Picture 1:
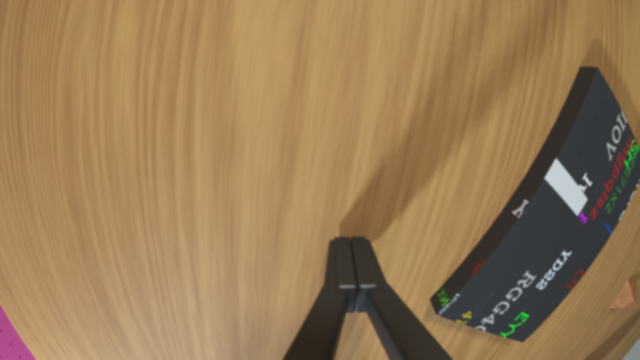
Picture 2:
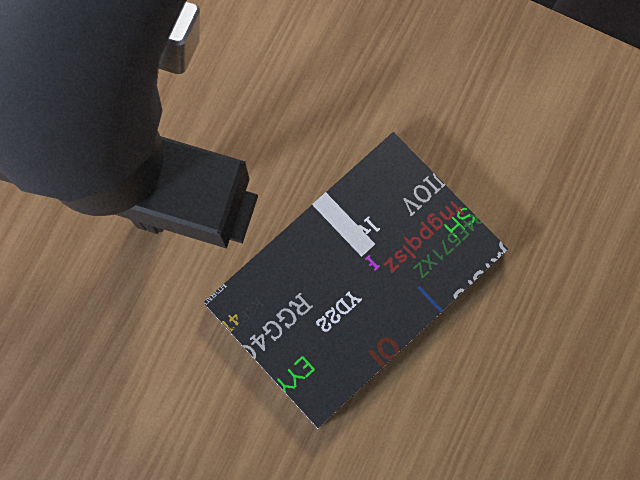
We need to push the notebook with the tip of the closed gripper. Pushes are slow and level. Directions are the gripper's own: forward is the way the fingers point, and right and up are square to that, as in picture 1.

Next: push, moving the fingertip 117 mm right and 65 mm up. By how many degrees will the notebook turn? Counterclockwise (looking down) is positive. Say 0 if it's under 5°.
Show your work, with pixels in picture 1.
The push goes from (349, 249) to (587, 109).
In picture 1, it goes mostly right.
The center of mass is at (564, 229).
The push's line passes above the center of mass.
Pushing right, above the center of mass, turns it clockwise.
Answer: -14

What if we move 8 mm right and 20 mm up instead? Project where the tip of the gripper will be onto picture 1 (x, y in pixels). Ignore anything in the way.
(373, 203)
